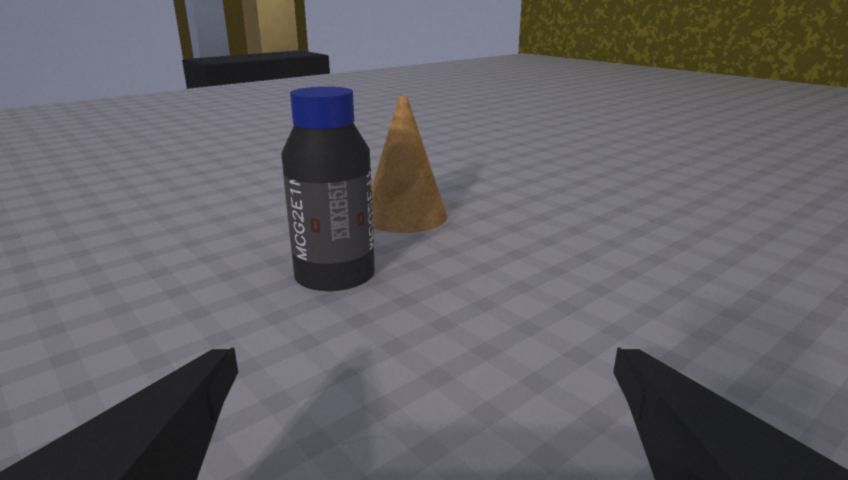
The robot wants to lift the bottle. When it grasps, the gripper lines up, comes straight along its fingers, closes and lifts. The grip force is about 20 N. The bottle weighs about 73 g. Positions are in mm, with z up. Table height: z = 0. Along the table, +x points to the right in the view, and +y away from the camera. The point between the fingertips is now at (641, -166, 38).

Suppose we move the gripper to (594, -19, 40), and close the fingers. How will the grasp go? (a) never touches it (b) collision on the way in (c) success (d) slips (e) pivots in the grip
c

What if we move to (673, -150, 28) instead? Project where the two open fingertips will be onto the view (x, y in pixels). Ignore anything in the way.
(357, 355) and (697, 355)
